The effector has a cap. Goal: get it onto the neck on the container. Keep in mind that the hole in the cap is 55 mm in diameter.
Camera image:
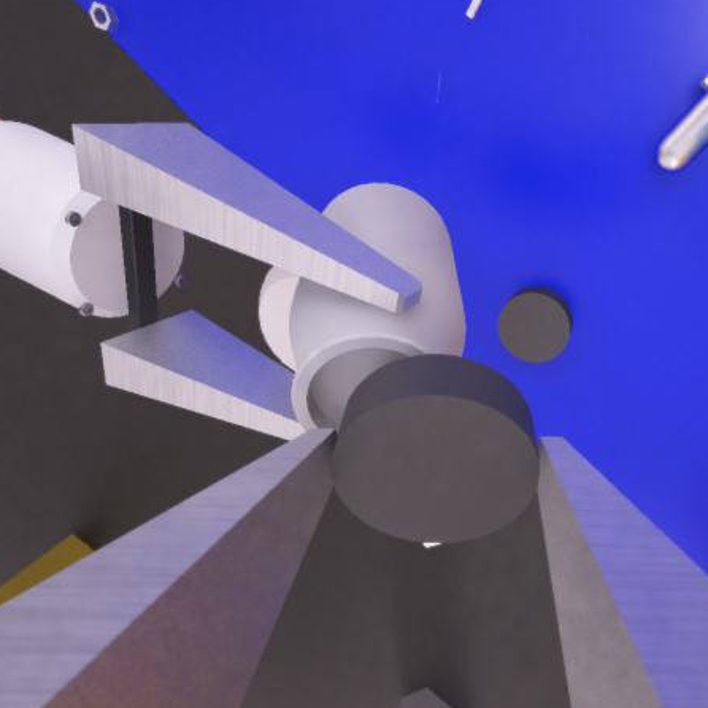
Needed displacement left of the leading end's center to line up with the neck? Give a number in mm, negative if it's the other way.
19.8

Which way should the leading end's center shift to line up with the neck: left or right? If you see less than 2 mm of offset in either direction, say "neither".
Left

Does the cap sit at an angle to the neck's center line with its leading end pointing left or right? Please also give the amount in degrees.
5.4° right

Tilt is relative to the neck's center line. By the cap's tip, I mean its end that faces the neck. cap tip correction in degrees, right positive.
-5.4
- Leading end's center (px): (439, 433)
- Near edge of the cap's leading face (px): (441, 353)
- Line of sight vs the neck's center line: 37.8°

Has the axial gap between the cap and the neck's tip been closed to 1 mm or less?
No
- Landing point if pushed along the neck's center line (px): (436, 402)
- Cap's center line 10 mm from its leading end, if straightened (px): (441, 455)
